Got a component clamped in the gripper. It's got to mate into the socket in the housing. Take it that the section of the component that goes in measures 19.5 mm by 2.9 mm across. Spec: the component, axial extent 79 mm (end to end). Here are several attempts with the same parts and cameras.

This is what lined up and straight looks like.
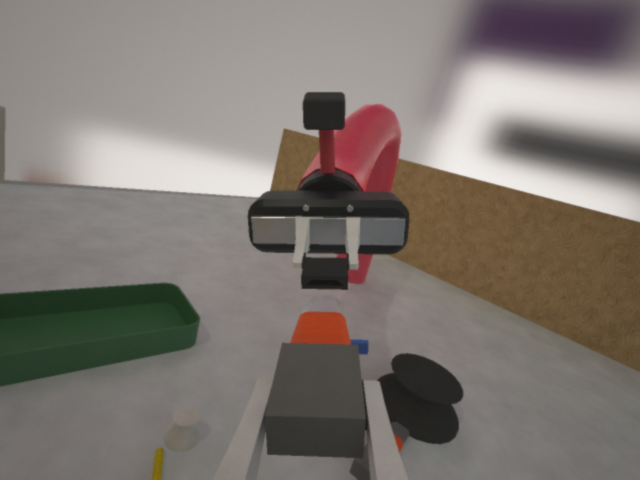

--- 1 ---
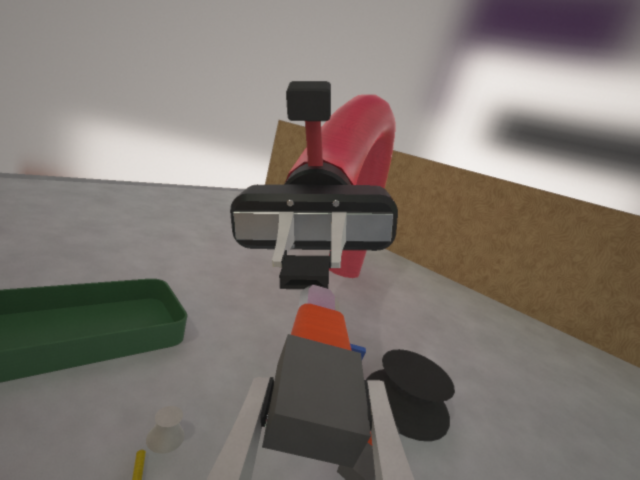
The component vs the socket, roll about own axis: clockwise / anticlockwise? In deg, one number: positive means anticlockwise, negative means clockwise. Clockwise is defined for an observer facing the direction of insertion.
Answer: -17.7

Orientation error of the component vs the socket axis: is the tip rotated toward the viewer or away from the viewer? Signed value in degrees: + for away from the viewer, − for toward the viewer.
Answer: -3.3

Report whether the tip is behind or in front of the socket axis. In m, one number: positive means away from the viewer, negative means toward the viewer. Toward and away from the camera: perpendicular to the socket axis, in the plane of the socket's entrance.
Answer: -0.0020
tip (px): (321, 288)
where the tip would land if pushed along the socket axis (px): (321, 281)
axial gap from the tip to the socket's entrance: 0.0081 m

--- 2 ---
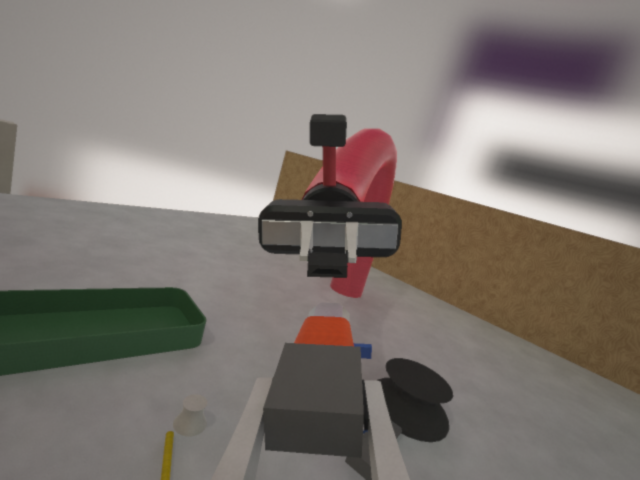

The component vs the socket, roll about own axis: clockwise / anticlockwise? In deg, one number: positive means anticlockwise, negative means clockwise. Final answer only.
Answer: 1.1

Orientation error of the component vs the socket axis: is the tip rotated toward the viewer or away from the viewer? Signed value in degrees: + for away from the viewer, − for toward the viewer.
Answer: 0.0
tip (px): (329, 304)
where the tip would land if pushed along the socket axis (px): (330, 271)
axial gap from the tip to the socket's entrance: 0.0464 m

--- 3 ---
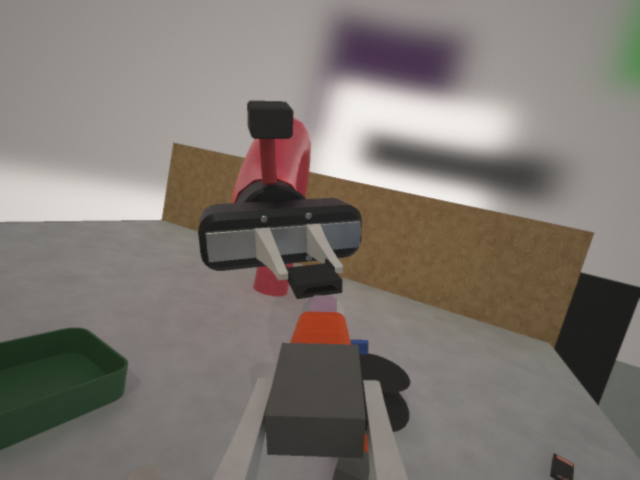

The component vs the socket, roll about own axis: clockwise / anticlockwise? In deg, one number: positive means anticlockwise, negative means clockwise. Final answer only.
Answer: 0.0

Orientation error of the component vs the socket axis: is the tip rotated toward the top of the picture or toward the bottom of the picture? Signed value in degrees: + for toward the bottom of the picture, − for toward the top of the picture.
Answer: -2.3

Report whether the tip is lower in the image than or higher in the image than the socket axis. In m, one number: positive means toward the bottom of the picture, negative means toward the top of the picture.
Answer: -0.0014
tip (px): (323, 297)
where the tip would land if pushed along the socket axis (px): (316, 287)
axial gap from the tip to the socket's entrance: 0.0122 m

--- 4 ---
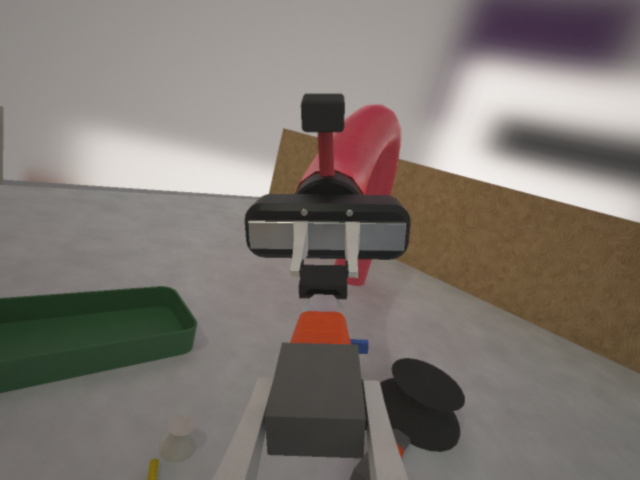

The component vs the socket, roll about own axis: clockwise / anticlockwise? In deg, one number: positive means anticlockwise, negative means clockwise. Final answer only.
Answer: 0.0

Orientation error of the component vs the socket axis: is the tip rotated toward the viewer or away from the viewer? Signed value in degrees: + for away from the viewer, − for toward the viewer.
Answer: -0.3

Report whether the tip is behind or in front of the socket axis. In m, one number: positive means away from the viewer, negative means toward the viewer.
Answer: -0.0022
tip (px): (323, 296)
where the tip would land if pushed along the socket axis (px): (324, 288)
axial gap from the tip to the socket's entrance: 0.0085 m

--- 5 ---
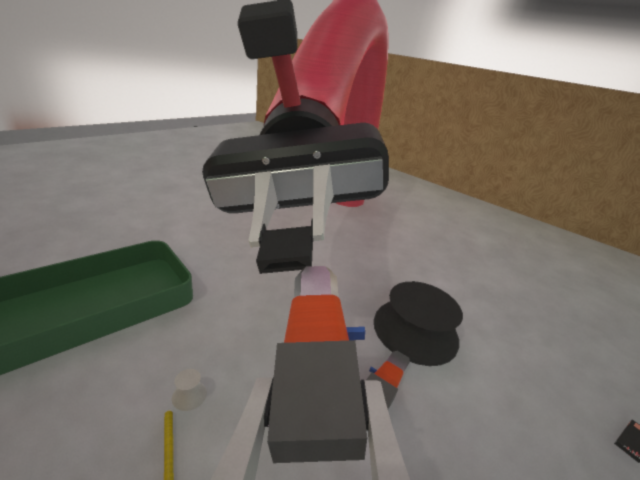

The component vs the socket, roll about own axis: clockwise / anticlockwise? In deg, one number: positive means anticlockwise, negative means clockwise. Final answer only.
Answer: -5.6

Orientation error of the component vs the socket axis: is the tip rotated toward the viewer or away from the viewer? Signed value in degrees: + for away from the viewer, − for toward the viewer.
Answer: -2.0
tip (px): (315, 267)
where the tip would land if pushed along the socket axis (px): (315, 266)
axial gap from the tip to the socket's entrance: 0.0007 m

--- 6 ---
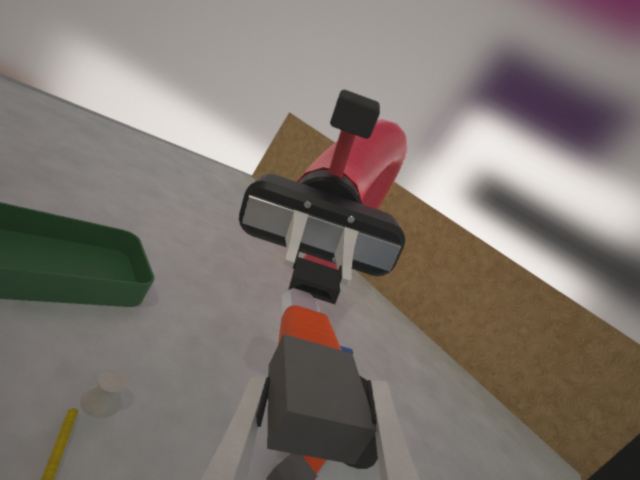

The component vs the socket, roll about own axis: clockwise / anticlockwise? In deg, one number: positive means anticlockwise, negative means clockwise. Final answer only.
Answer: -5.8

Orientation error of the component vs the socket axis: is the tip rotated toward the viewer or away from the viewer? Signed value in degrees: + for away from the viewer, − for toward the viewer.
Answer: -1.4

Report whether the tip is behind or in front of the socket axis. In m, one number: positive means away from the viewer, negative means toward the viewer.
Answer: -0.0010
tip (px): (300, 292)
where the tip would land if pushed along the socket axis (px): (302, 286)
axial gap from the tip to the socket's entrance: 0.0059 m

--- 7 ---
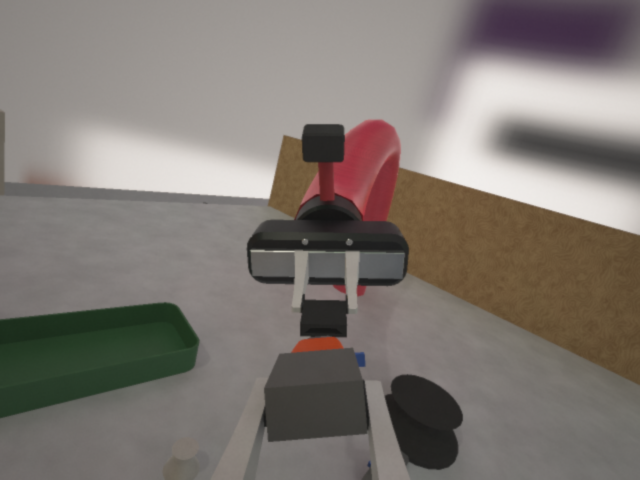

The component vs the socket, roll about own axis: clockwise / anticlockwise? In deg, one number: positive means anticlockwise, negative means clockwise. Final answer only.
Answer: 5.5

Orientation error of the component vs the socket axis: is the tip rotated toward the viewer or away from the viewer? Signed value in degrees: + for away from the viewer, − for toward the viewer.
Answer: 21.8

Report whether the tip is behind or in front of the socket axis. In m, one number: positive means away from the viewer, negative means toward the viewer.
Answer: -0.0029
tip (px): (319, 338)
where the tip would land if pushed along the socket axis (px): (320, 325)
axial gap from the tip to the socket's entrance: 0.0110 m
